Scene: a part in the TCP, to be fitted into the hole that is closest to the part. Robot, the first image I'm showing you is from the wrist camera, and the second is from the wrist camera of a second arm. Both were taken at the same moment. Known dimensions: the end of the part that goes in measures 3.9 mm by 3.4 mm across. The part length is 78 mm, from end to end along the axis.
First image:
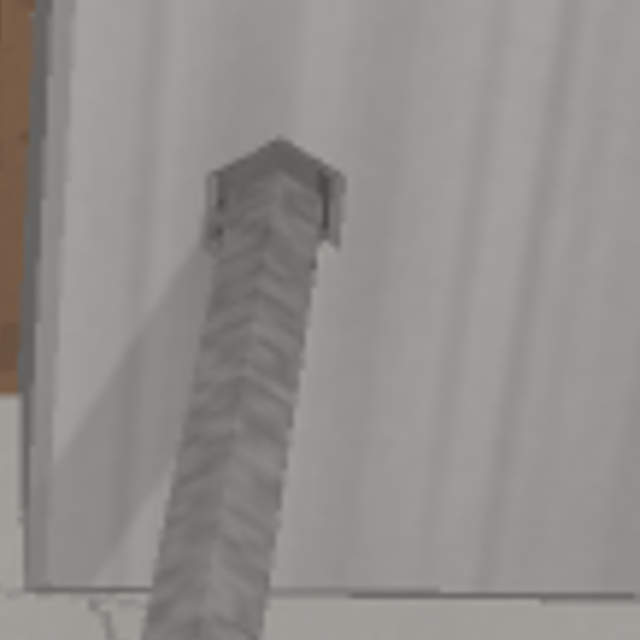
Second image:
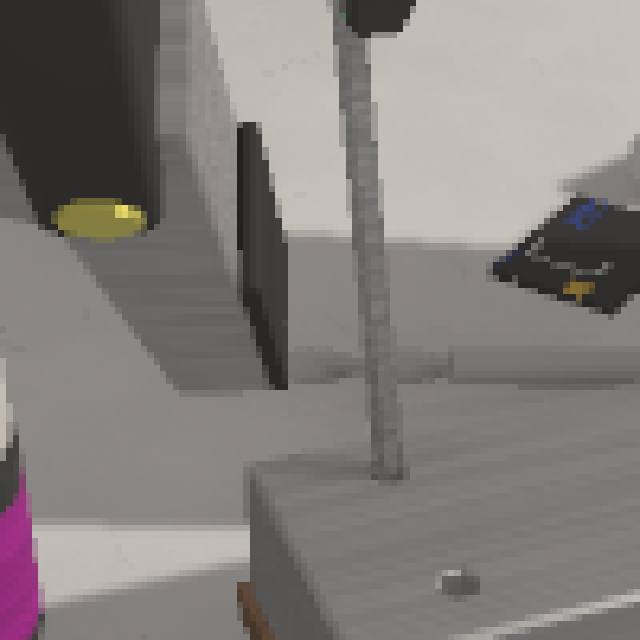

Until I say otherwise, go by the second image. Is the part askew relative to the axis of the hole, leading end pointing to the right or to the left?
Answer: Right

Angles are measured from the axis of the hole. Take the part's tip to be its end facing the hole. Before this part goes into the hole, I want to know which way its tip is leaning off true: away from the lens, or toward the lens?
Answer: Toward the lens

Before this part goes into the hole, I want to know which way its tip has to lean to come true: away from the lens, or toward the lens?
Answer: Away from the lens
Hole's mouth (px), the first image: x=273, y=213
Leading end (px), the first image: x=274, y=218
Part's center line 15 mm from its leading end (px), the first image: x=239, y=420
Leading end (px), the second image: x=389, y=468
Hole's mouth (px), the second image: x=389, y=471
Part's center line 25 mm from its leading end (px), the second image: x=372, y=285
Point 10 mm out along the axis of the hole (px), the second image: x=389, y=405
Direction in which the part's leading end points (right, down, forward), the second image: [0.07, 0.87, 0.48]
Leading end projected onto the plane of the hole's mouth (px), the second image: x=389, y=471
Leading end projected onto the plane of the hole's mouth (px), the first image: x=274, y=213

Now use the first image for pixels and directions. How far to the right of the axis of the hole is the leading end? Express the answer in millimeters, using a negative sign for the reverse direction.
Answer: 0

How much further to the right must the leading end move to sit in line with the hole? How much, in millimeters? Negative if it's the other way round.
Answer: 0
